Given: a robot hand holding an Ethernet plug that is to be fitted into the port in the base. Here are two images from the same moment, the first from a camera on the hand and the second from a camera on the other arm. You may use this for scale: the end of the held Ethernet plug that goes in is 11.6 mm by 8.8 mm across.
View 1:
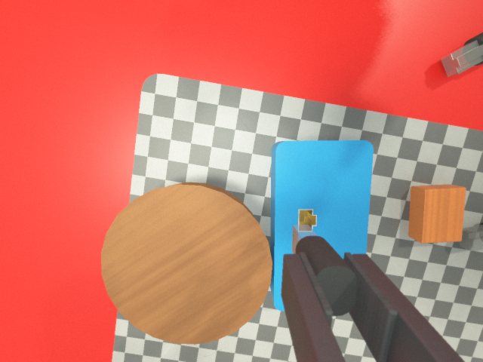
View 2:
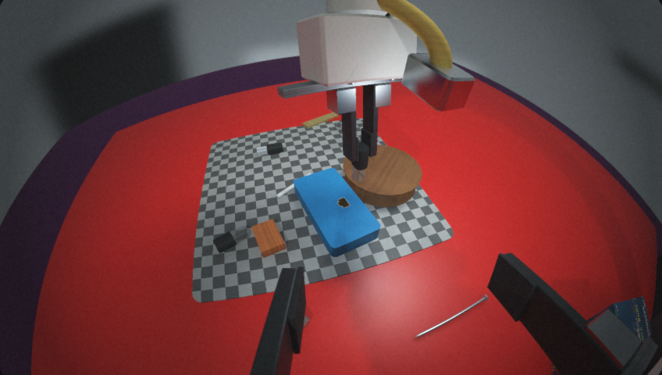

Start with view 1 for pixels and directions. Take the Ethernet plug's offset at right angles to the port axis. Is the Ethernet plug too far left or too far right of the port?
left
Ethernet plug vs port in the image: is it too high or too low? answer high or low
high
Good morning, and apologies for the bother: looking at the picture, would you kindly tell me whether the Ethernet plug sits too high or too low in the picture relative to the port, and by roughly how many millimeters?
Too high, by 3.7 mm
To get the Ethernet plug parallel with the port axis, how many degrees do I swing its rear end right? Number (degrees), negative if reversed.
0
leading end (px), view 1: [300, 237]
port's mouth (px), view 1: [305, 220]
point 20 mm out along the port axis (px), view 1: [318, 235]
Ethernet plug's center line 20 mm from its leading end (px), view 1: [316, 262]
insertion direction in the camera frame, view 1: [0.00, -0.13, 0.99]
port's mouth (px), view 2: [343, 202]
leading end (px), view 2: [358, 177]
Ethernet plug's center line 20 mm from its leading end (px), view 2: [359, 160]
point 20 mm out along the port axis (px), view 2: [344, 188]
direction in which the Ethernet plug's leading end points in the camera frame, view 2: [0.00, 0.73, 0.68]
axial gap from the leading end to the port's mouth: 31.4 mm
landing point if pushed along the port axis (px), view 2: [355, 201]
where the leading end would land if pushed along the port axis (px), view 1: [284, 214]
